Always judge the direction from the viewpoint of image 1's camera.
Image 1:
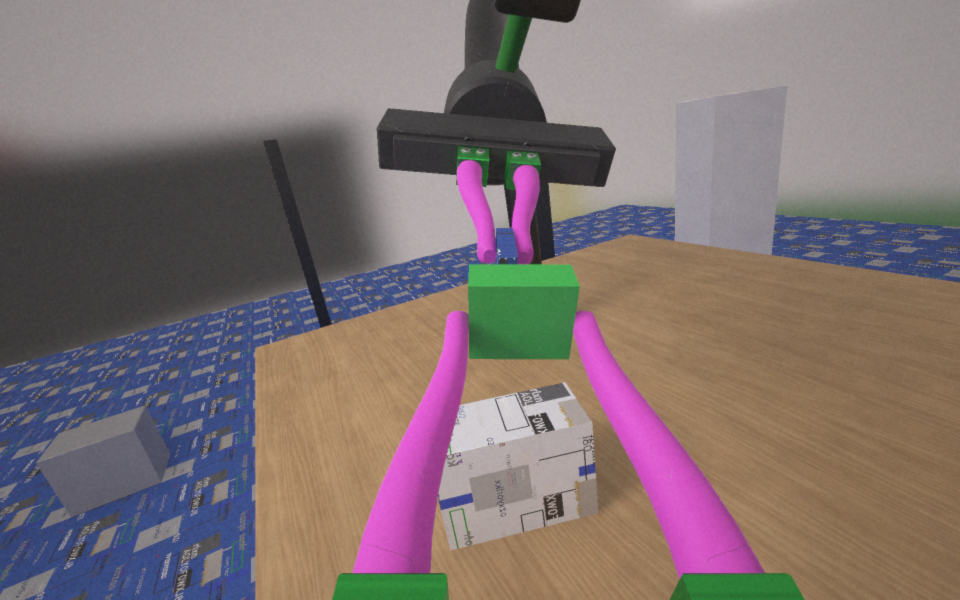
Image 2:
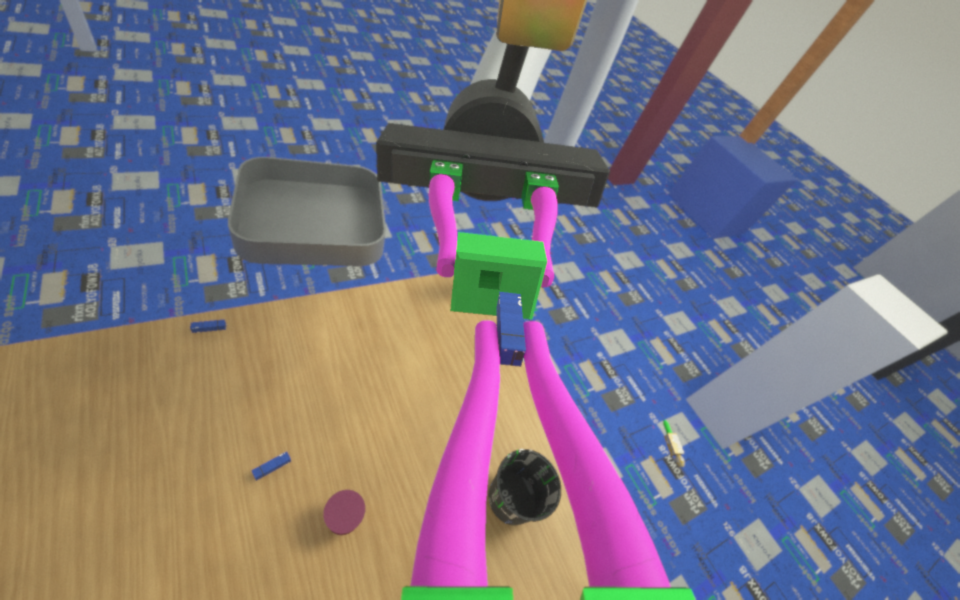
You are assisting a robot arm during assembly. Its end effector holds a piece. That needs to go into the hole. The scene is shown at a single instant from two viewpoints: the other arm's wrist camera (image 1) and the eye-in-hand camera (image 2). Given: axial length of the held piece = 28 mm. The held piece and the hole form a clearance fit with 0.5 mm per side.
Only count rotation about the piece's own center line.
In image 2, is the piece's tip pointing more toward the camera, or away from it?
away
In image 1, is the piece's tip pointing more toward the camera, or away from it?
toward
